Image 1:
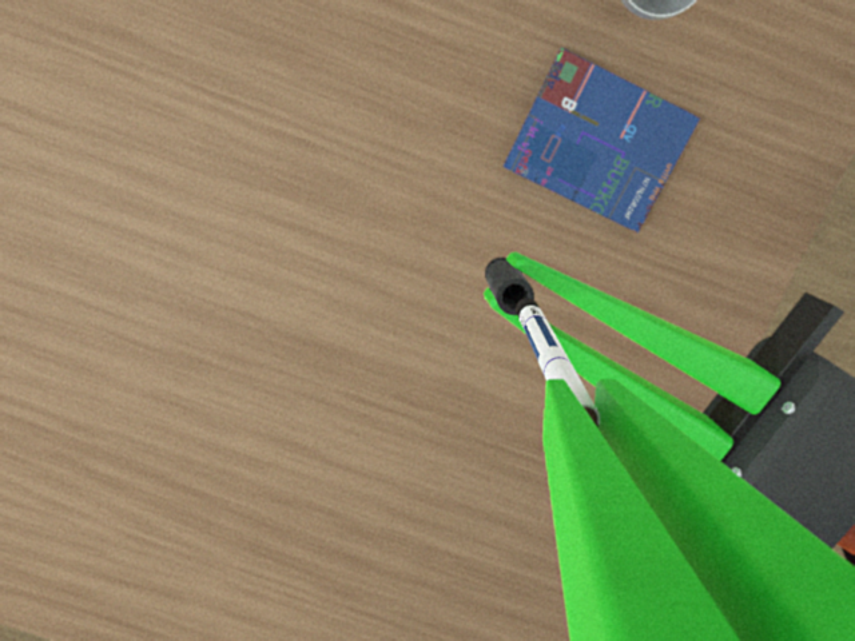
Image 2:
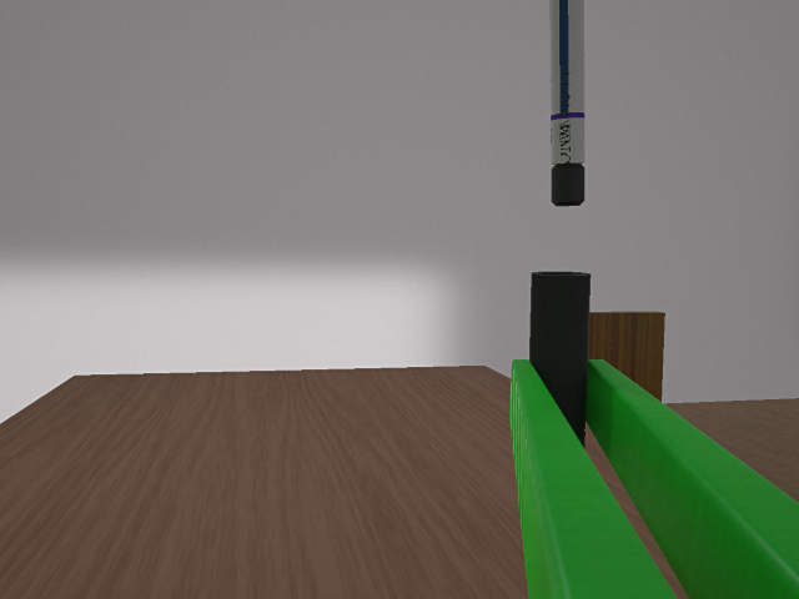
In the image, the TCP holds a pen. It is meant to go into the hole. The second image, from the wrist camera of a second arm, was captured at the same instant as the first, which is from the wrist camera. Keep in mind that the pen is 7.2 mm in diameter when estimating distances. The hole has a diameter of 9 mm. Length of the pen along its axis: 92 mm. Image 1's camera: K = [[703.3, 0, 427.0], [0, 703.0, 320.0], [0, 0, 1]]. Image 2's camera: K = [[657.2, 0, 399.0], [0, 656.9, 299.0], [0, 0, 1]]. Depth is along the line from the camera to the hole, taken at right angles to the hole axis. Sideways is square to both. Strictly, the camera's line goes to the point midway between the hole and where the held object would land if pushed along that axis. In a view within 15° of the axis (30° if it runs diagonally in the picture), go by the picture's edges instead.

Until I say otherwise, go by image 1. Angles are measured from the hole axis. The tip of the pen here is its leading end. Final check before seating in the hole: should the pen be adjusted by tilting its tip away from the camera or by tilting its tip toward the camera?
It should be adjusted by tilting its tip 2.6° away from the camera.

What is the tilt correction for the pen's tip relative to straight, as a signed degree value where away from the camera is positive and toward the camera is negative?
+2.6°

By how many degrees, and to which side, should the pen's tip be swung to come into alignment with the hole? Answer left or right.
1.6 degrees, left
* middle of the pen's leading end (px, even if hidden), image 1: (526, 307)
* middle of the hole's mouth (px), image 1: (515, 297)
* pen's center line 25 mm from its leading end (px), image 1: (539, 333)
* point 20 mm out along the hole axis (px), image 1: (524, 311)
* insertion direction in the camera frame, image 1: [-0.02, -0.26, 0.96]
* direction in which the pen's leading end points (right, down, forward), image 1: [-0.02, -0.32, 0.95]
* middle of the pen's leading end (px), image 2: (568, 206)
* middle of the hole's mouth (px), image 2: (560, 273)
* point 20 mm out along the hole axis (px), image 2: (563, 184)
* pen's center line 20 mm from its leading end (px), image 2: (567, 113)
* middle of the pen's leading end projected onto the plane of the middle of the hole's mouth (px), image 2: (566, 274)
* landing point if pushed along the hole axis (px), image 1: (519, 296)
